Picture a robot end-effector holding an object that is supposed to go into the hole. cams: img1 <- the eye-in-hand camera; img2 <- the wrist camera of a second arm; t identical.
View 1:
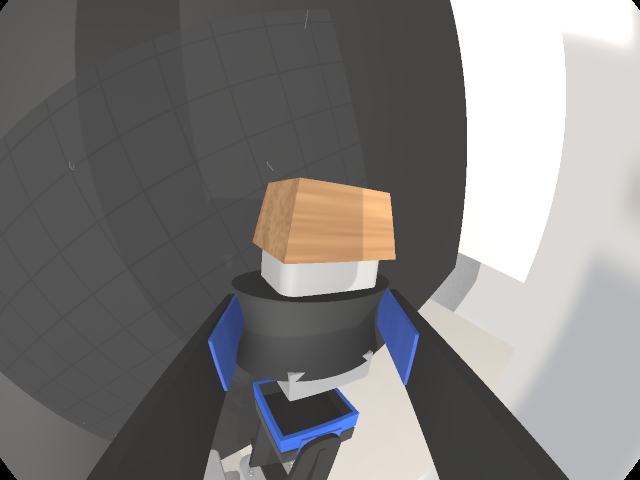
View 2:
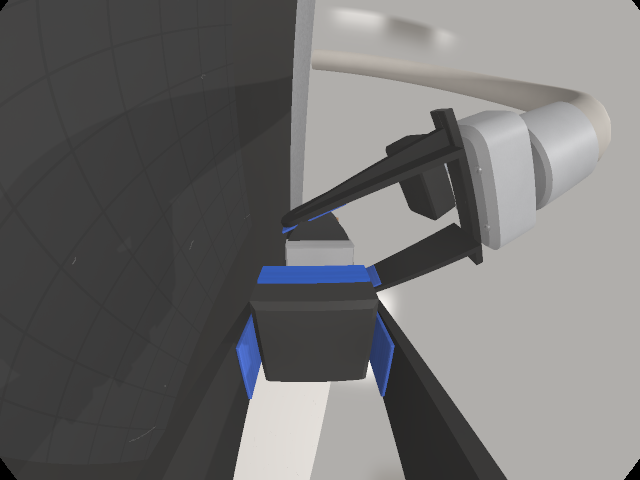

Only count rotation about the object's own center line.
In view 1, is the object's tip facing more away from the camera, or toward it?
away
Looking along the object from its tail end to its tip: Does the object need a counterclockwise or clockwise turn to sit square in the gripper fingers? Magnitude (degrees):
27° clockwise
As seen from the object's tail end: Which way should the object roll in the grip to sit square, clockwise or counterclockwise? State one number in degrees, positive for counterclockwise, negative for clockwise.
-27
